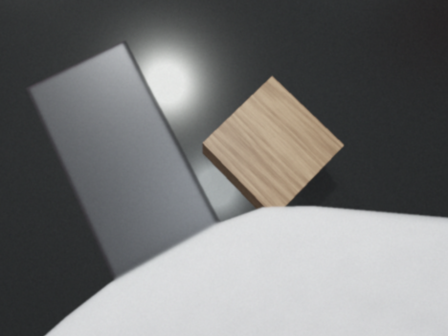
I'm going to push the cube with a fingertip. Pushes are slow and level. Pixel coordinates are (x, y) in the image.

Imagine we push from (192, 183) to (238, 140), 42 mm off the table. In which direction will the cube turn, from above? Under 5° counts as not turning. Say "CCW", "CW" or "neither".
CW
